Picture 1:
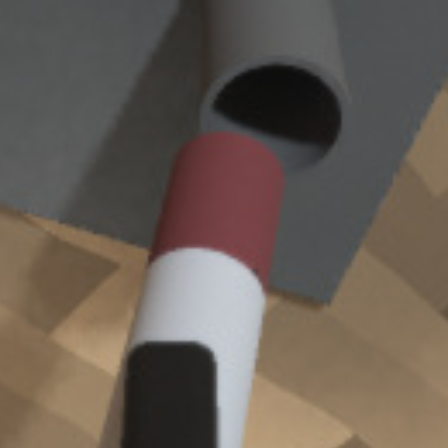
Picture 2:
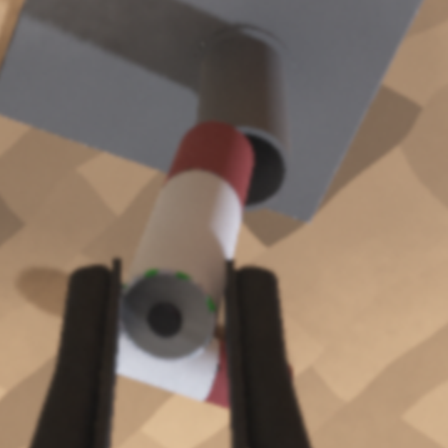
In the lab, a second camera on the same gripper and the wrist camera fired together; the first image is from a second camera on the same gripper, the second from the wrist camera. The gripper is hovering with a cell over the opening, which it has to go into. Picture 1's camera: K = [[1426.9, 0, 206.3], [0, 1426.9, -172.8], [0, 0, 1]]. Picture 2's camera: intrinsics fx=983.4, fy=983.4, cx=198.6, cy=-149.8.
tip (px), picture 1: (229, 173)
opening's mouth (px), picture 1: (275, 121)
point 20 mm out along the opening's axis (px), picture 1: (284, 219)
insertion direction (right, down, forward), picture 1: [-0.01, -0.38, 0.93]
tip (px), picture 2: (215, 155)
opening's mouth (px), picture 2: (242, 170)
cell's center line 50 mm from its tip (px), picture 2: (165, 317)
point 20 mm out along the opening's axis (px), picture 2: (241, 241)
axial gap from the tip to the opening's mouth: 4 mm
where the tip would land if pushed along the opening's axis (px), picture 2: (216, 142)
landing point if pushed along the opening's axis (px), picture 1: (228, 154)
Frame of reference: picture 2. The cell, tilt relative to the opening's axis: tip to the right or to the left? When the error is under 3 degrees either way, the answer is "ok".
right
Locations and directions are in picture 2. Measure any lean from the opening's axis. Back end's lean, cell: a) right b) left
b
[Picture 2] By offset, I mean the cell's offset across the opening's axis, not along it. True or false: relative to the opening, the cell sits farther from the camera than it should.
False
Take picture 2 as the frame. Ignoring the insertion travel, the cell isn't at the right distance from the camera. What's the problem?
It's too close to the camera.
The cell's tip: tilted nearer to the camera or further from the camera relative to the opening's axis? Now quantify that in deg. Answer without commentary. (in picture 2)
further, 10 degrees
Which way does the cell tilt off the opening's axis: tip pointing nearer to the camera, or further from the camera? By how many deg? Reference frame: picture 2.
further, 10 degrees
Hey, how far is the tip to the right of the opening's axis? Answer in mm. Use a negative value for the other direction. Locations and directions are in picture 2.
-5
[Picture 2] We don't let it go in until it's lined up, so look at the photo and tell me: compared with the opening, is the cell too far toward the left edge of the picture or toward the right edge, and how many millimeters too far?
Toward the left edge, 5 mm
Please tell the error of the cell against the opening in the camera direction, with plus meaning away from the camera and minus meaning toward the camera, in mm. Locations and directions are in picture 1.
+5 mm
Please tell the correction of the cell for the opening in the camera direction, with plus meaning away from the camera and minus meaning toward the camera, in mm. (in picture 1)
-5 mm
